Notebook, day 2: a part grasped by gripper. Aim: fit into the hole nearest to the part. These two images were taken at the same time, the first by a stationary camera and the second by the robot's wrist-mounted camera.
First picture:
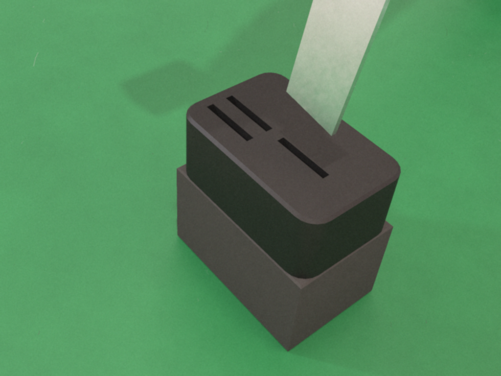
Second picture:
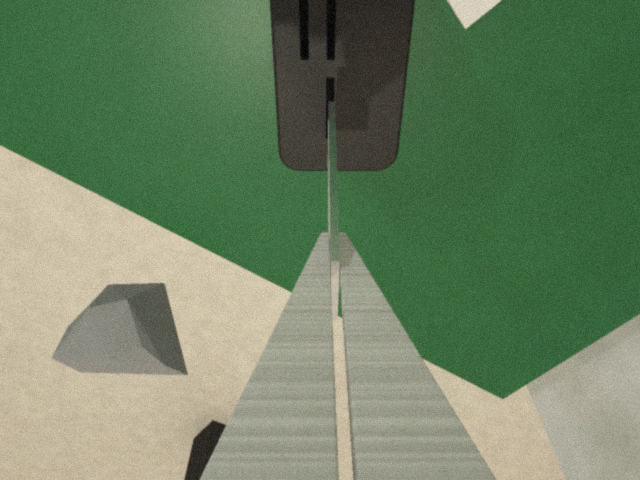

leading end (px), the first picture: (310, 112)
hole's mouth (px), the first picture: (302, 157)
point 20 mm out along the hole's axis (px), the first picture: (308, 126)
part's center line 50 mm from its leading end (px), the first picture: (340, 27)
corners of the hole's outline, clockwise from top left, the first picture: (277, 140), (283, 137), (329, 174), (323, 178)
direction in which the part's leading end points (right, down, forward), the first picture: [-0.17, 0.59, 0.79]
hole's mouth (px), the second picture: (329, 109)
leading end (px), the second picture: (331, 131)
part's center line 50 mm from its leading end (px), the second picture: (332, 201)
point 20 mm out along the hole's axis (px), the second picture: (330, 124)
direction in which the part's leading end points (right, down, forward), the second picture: [0.01, -0.72, 0.69]
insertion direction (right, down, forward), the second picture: [0.00, -0.60, 0.80]
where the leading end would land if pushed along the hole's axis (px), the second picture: (330, 109)
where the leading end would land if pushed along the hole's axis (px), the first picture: (302, 157)

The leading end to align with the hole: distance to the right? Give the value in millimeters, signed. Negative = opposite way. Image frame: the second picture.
0

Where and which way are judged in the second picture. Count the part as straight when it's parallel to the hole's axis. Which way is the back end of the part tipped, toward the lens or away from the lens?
Away from the lens

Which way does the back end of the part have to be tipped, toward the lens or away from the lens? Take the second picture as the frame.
Toward the lens

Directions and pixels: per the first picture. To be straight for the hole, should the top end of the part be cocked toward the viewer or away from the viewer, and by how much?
Away from the viewer, 6°

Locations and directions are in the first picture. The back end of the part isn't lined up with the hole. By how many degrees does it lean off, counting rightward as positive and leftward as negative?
+7°

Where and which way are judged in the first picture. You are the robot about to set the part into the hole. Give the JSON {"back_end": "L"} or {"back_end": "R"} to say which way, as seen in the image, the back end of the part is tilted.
{"back_end": "R"}
